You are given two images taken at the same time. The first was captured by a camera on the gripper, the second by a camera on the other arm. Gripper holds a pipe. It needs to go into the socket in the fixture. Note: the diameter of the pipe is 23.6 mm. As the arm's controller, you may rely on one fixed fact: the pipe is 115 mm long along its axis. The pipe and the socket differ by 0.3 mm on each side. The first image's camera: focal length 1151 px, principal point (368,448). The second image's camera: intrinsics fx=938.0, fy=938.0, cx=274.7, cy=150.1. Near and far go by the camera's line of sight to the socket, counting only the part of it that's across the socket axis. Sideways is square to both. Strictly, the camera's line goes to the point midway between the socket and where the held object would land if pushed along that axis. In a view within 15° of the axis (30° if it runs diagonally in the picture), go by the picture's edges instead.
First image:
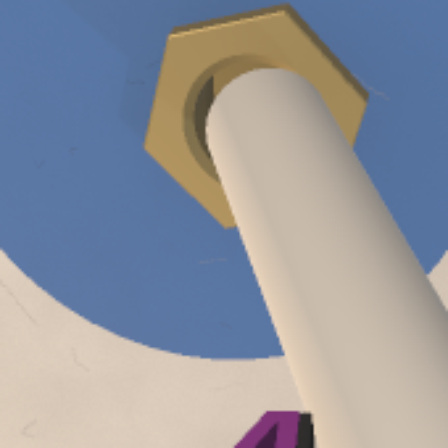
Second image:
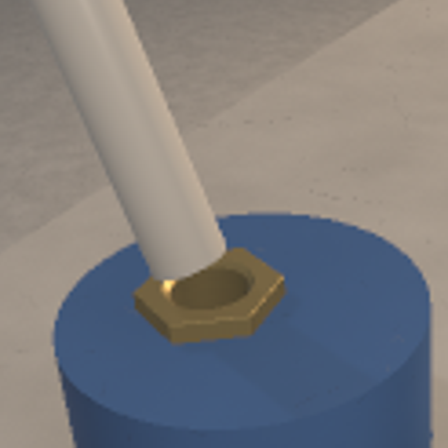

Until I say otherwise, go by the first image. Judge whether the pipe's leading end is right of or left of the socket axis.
right
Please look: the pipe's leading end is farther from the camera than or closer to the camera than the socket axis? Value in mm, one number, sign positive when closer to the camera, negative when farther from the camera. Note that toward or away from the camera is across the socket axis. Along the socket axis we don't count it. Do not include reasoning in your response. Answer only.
4.1
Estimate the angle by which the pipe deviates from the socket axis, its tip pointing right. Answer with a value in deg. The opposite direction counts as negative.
-18
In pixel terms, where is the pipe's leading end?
(268,129)
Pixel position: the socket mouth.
(253,126)
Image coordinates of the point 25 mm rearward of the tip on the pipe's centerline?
(296,188)
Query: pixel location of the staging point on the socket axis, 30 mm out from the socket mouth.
(232,182)
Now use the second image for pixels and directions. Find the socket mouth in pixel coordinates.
(208,283)
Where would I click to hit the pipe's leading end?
(189,260)
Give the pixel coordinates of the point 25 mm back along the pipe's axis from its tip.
(157,186)
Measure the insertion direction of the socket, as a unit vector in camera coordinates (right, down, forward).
[0.08, 0.91, 0.41]
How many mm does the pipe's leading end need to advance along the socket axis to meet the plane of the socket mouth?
9.8 mm
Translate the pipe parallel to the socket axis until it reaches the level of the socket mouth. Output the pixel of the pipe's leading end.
(193,288)
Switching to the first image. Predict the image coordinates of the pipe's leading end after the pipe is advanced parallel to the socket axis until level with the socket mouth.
(273,112)
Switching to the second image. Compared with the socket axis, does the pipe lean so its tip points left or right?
right
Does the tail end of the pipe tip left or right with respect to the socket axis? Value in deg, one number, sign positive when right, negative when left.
-15
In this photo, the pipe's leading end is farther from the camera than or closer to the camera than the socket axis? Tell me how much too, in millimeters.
1.6 mm closer
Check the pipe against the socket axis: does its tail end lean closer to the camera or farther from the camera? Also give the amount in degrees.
10° farther
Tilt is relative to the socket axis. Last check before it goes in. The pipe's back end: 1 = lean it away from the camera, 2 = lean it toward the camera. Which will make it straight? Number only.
2
